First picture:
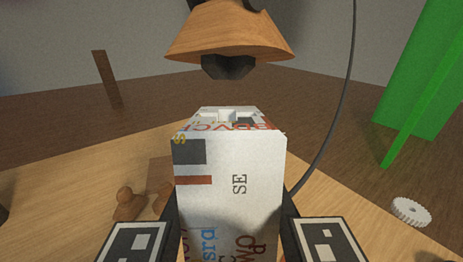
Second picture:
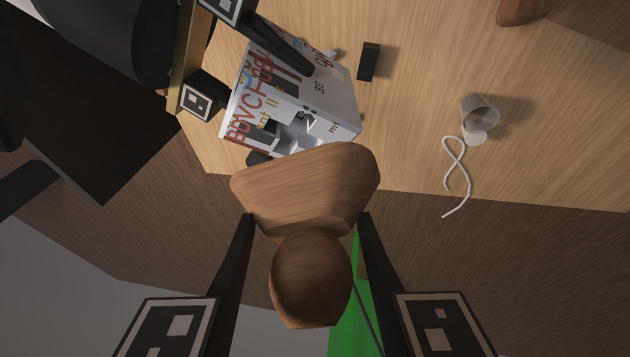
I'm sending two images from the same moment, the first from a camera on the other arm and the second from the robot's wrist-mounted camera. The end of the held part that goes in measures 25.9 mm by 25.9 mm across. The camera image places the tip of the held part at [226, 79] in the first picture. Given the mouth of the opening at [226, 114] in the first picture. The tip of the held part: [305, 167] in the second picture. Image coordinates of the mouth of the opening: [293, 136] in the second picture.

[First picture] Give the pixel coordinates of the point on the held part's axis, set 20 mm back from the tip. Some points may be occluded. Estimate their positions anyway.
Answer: [227, 33]
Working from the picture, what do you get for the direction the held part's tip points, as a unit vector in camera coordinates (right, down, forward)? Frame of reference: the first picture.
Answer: [-0.02, 0.97, 0.25]
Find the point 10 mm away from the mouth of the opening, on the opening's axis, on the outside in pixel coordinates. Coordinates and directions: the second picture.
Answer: [292, 152]
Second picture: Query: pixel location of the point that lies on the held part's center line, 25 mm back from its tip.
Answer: [307, 221]
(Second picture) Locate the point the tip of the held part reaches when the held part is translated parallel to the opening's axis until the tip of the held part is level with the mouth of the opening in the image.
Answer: [305, 141]
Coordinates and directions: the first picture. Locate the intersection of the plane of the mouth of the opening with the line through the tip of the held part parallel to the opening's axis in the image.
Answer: [227, 111]
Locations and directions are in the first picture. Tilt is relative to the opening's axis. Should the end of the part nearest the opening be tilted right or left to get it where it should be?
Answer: right
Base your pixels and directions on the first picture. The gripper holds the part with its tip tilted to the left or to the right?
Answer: The tip is tilted to the left.
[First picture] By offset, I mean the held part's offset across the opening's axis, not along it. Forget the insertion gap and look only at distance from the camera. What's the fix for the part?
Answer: Move it toward the camera.
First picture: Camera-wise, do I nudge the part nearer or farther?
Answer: nearer
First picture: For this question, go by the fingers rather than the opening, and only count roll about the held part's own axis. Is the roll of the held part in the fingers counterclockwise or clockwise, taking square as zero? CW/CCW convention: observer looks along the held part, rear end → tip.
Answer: Counterclockwise
